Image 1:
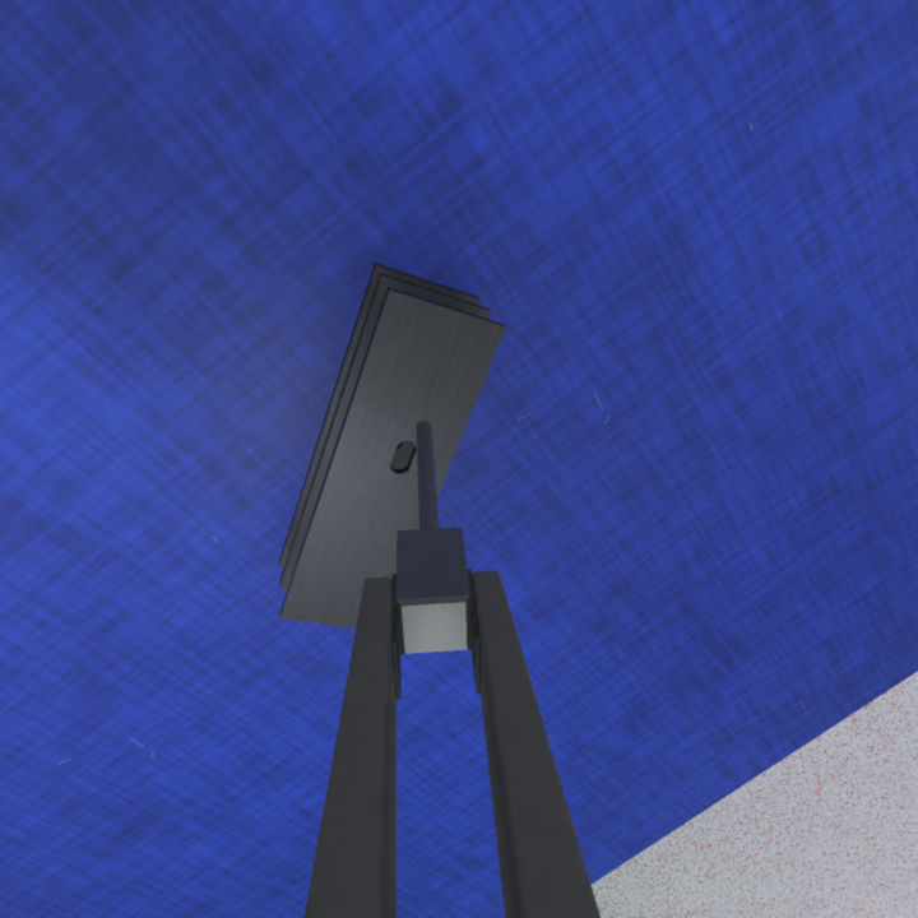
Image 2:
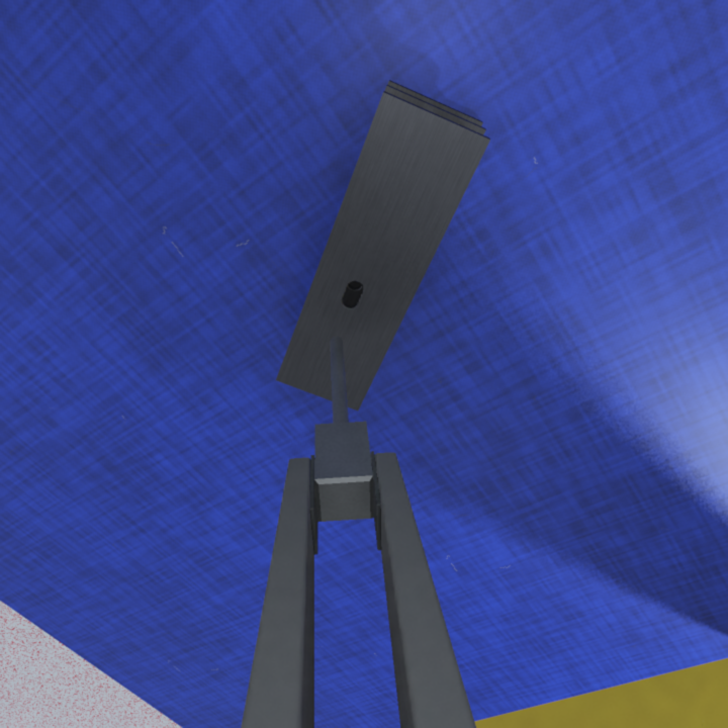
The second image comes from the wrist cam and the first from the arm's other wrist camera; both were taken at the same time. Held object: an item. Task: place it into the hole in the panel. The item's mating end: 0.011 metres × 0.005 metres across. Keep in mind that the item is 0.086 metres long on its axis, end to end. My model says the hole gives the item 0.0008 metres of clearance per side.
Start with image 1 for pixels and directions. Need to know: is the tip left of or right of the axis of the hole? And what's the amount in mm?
right, 8.9 mm
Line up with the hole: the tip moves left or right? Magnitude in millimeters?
left, 8.9 mm
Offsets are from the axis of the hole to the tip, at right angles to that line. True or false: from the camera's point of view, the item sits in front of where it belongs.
True
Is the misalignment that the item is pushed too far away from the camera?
No
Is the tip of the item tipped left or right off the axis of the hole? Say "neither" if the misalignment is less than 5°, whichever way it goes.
right
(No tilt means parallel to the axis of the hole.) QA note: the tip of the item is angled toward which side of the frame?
Right
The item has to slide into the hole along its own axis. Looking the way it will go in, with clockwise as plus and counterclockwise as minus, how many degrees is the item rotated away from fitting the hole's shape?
-23°
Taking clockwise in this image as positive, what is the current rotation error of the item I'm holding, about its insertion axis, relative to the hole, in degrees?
-23°
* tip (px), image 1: [424, 436]
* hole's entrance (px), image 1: [403, 457]
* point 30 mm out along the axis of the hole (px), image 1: [419, 502]
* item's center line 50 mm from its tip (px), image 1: [429, 529]
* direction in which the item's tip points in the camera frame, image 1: [-0.07, -0.50, 0.86]
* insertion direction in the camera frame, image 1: [-0.22, -0.46, 0.86]
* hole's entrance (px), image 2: [352, 295]
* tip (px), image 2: [336, 348]
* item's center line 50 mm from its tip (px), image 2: [340, 422]
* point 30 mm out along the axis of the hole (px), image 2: [343, 330]
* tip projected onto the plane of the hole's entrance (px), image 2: [342, 328]
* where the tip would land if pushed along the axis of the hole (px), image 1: [415, 414]
